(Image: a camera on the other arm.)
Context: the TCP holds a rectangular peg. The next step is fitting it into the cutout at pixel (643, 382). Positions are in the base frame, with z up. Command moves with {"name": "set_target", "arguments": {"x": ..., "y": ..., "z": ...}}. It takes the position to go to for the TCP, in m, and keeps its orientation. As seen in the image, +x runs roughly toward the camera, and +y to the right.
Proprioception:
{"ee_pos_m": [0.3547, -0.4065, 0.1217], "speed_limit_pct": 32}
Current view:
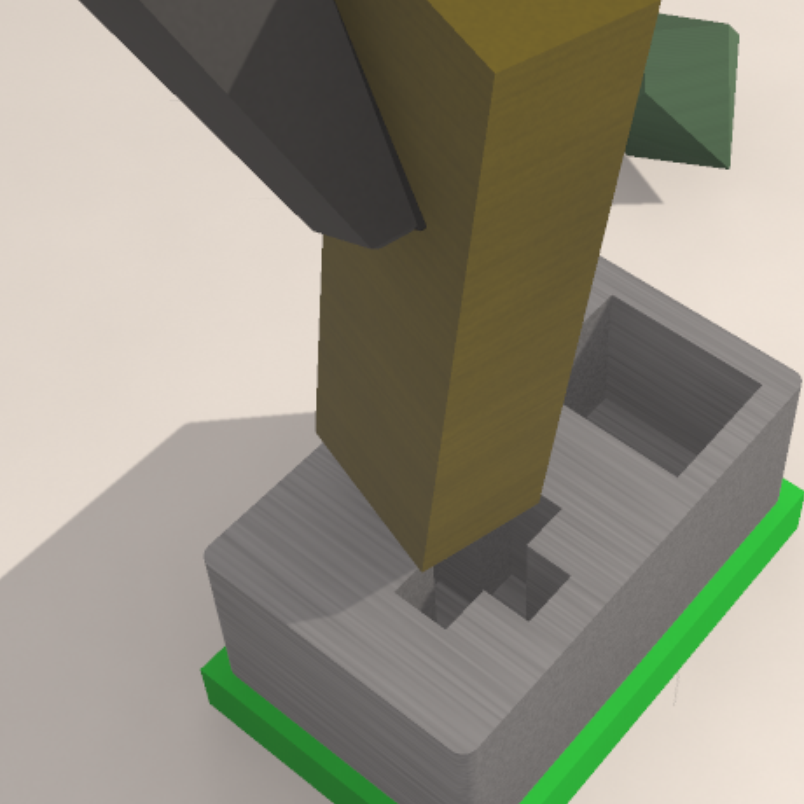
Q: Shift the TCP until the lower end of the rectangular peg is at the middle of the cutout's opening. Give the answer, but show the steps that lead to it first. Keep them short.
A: Now at [0.3547, -0.4065, 0.1217]
Move by [-0.0266, 0.0325, -0.0093]
x: 0.3547 - 0.0266 = 0.3281
y: -0.4065 + 0.0325 = -0.3740
z: 0.1217 - 0.0093 = 0.1124
=> {"name": "set_target", "arguments": {"x": 0.3281, "y": -0.3740, "z": 0.1124}}
